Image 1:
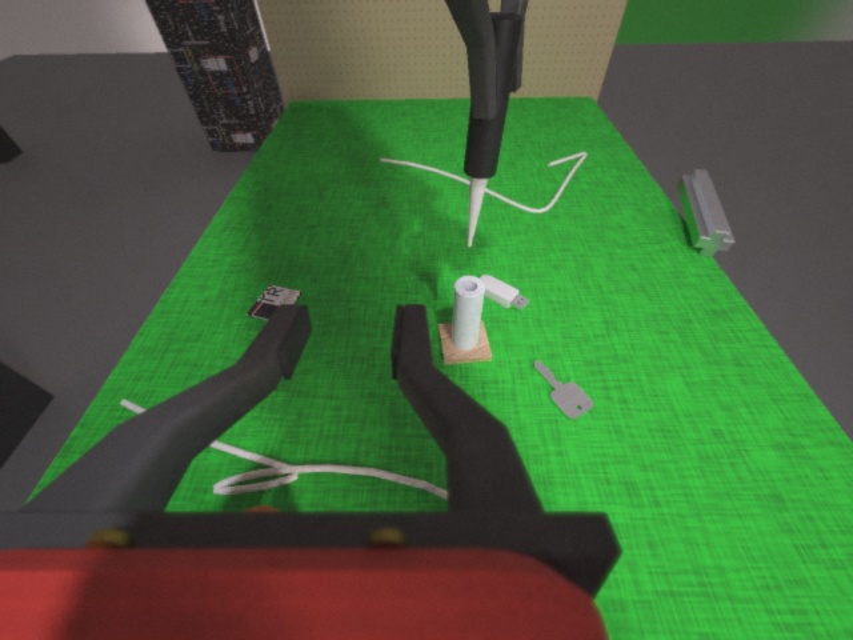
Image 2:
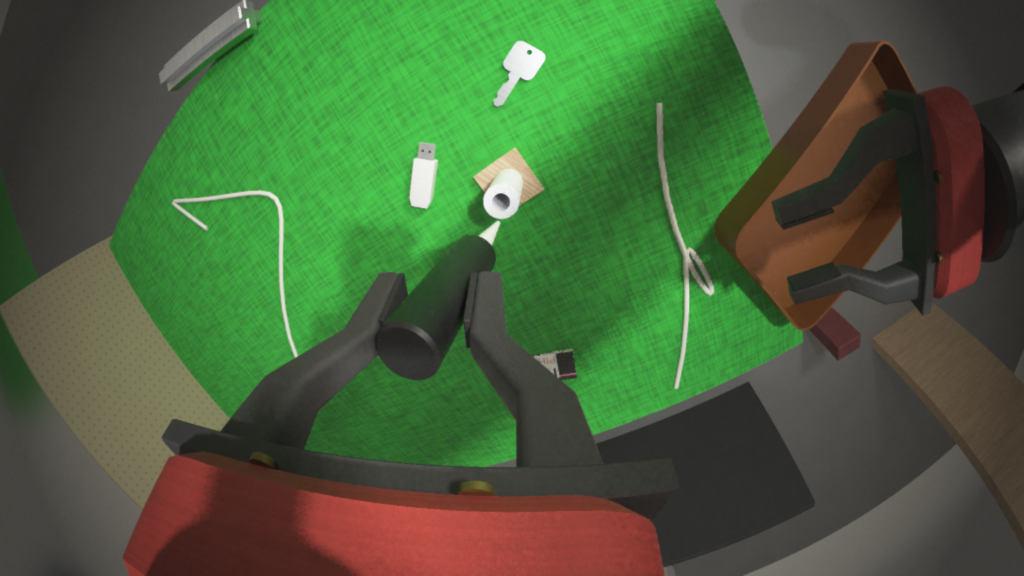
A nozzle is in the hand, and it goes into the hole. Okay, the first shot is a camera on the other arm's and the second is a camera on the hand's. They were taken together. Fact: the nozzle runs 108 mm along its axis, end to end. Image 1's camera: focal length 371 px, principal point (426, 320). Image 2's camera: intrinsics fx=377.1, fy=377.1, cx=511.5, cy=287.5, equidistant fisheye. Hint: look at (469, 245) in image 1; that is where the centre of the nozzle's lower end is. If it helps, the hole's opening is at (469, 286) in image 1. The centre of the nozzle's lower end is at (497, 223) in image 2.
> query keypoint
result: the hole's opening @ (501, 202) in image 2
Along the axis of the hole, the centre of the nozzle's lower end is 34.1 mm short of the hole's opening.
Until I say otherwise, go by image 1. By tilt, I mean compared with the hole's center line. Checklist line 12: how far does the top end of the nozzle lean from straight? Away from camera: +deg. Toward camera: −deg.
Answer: 6°
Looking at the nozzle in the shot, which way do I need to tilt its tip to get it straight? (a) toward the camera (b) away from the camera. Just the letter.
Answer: b
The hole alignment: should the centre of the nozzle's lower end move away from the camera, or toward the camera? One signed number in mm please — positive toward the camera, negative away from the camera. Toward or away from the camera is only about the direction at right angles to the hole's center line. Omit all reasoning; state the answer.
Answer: -1
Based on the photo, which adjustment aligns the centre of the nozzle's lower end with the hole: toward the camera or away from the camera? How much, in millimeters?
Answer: away, 1 mm
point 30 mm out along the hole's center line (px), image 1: (473, 250)
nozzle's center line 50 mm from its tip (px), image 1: (481, 161)
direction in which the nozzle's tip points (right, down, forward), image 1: [-0.04, 0.72, 0.70]
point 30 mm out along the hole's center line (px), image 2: (495, 216)
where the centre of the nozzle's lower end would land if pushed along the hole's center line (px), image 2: (503, 205)
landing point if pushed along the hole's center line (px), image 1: (465, 286)
